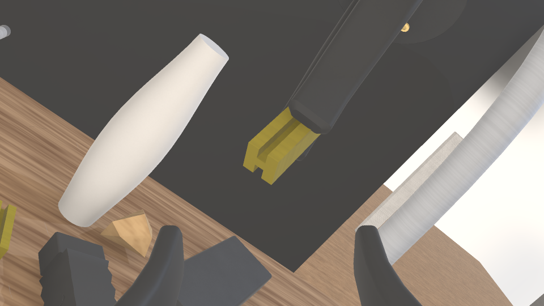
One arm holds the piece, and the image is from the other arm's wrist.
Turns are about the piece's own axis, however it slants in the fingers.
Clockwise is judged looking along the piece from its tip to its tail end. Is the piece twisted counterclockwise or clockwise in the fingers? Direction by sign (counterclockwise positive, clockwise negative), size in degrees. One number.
+16
